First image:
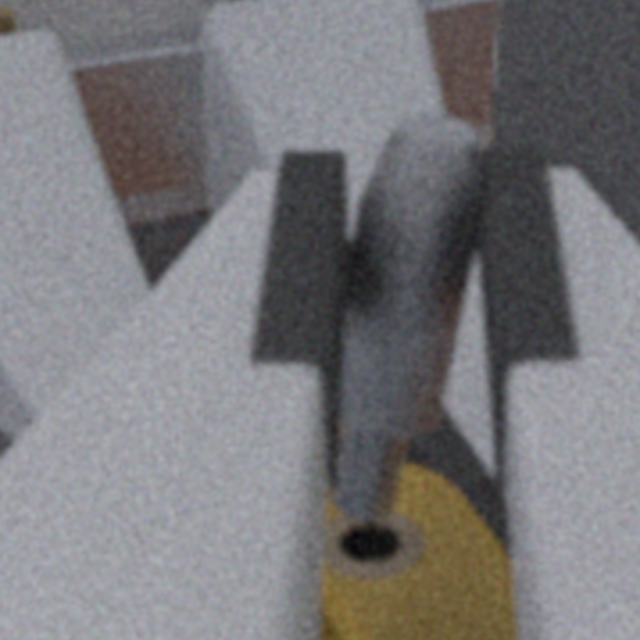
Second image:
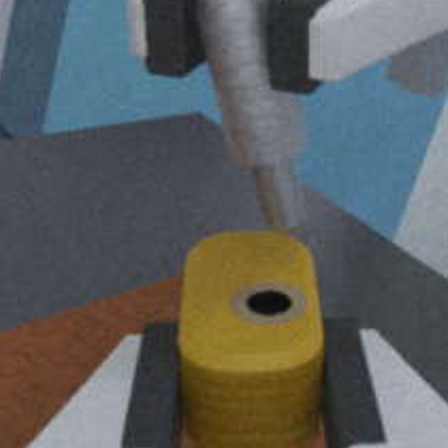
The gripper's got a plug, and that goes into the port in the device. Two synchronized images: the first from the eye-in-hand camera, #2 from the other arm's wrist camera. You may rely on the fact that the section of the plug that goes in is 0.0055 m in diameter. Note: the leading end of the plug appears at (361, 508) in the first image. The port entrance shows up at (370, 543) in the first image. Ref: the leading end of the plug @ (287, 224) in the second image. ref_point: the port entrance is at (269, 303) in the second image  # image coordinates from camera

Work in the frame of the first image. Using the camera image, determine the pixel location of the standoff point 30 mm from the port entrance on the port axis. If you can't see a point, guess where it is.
(361, 272)
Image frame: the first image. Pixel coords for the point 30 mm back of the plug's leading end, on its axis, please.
(422, 203)
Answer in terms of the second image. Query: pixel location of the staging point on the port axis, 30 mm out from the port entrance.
(266, 83)
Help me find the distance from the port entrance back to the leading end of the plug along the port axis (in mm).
8.9 mm
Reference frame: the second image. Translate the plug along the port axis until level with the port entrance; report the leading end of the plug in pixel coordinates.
(287, 282)
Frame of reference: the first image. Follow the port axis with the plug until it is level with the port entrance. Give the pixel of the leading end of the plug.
(364, 581)
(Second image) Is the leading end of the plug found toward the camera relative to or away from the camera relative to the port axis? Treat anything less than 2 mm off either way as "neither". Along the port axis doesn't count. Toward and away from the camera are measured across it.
Away
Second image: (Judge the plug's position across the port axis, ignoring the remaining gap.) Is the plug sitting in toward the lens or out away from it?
out
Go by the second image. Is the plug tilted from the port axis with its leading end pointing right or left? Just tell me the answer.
Right
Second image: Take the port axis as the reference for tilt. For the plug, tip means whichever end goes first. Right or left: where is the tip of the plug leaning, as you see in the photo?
right
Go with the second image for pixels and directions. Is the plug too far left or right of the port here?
right
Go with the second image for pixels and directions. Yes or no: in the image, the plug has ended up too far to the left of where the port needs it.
No
